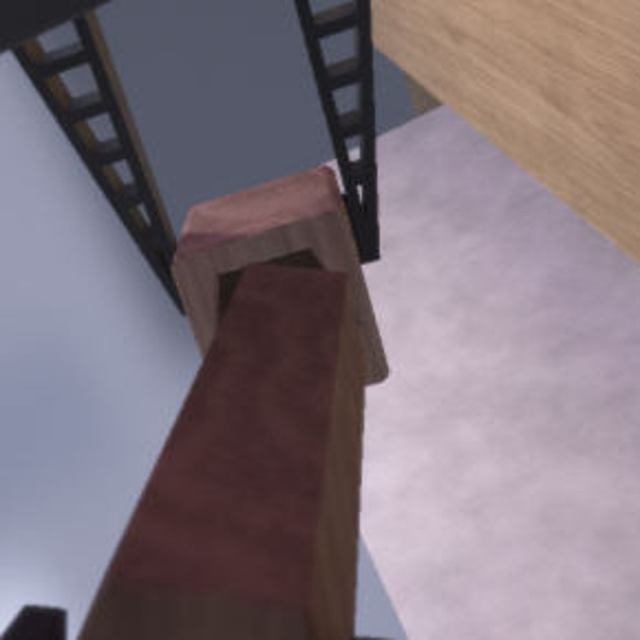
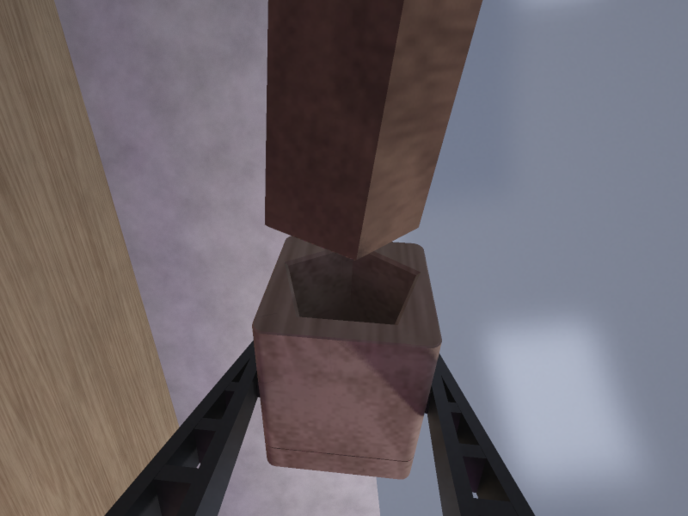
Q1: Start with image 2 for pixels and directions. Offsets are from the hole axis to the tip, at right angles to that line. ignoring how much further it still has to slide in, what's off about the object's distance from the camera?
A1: it's too close

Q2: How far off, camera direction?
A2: 4.6 mm too close to the camera.

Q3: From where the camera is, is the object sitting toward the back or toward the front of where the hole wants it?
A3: front

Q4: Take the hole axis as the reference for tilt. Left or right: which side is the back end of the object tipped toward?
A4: Right

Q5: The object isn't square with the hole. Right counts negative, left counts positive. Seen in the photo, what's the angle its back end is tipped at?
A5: -5°

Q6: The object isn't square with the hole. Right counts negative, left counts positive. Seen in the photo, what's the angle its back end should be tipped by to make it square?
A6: 5°

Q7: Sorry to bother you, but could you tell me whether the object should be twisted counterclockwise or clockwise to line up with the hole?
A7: Counterclockwise

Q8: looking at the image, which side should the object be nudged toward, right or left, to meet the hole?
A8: right

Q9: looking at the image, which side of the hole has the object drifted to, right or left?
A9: left

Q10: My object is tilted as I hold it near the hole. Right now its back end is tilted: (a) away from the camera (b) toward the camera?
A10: b

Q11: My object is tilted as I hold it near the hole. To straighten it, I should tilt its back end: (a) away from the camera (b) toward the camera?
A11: a
